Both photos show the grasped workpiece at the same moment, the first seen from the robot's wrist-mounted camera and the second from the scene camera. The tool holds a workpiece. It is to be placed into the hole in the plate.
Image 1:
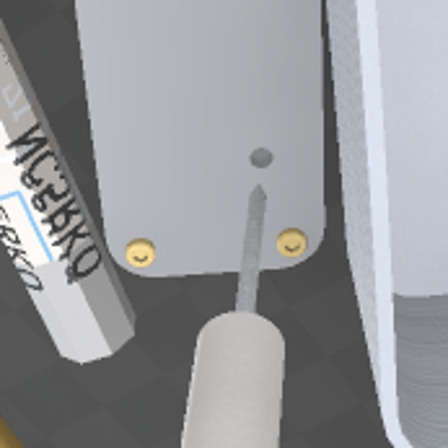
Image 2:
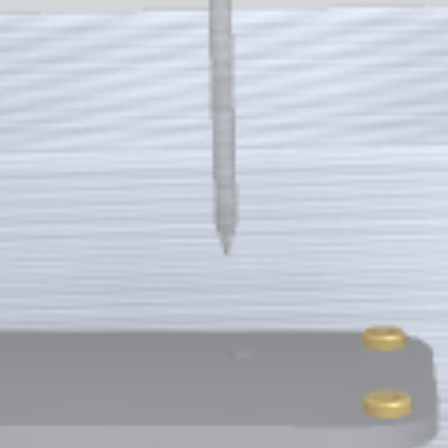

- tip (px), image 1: (259, 184)
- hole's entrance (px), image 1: (261, 158)
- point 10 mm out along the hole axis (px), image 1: (265, 189)
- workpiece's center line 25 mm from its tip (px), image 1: (248, 276)
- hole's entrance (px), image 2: (245, 354)
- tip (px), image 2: (226, 255)
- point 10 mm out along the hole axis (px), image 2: (244, 269)
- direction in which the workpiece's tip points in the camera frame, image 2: [0.04, 0.89, 0.46]
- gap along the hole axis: 1.19 cm
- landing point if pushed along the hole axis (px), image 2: (228, 357)
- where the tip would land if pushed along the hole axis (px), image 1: (254, 147)
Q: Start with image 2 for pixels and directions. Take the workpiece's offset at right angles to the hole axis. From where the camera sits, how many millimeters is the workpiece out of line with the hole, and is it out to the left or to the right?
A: 2.0 mm, to the left
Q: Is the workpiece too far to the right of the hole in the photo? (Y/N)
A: N
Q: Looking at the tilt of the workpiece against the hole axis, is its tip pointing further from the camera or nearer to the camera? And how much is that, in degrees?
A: 7° further
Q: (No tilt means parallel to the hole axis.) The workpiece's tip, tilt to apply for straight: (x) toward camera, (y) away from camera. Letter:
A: x
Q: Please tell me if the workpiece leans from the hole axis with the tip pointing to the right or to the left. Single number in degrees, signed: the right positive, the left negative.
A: 1
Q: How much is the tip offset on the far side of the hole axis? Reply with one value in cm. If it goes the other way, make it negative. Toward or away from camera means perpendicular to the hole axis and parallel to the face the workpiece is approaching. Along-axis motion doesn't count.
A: -0.09
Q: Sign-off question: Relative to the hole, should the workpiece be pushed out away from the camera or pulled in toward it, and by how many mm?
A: Out away from the camera, 0.9 mm
